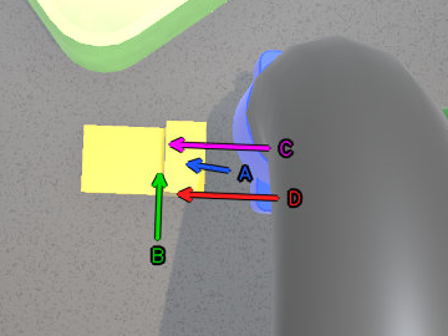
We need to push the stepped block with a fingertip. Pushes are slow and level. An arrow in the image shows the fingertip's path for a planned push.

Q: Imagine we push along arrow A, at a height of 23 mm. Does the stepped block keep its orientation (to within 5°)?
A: Yes.
